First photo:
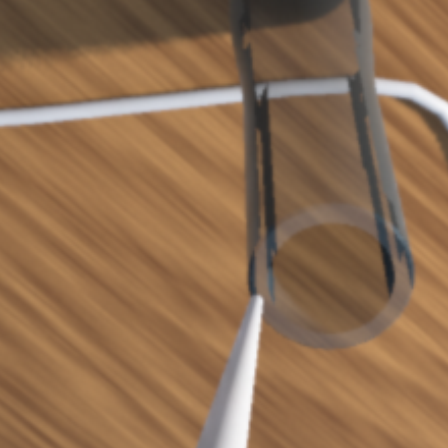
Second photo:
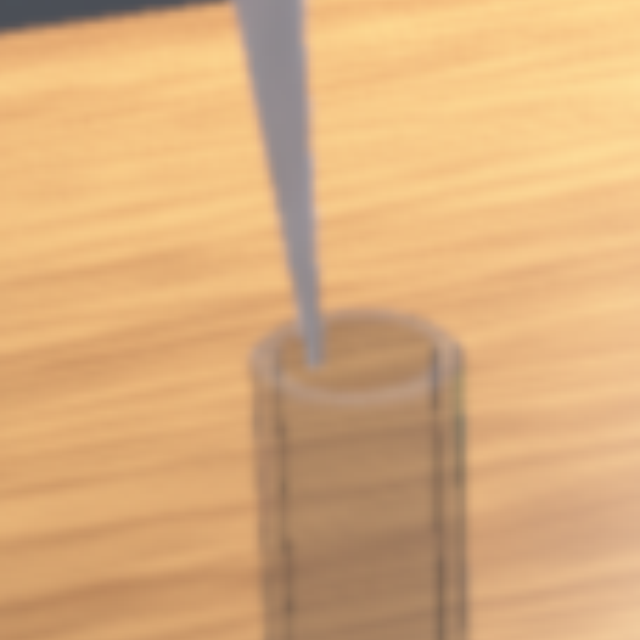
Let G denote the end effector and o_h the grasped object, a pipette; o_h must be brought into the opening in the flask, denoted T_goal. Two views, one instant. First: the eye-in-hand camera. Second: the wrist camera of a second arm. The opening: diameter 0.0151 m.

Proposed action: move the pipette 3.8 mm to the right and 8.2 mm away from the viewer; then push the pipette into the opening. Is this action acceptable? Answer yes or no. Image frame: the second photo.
No. Swing the pipette's back end 4.0° to the right and 7.4° away from the viewer, pivoting on its leading end. Then make that move, and guide it straight in.
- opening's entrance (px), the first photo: (331, 279)
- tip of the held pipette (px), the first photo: (256, 300)
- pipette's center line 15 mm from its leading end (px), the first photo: (238, 375)
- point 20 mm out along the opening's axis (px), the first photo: (343, 378)
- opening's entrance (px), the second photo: (356, 354)
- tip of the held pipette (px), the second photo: (315, 363)
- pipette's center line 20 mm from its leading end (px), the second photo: (291, 176)
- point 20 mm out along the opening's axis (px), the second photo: (349, 158)
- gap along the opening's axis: 3.4 mm
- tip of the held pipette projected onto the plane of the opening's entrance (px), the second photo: (317, 397)
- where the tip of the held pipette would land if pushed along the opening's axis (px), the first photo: (255, 284)
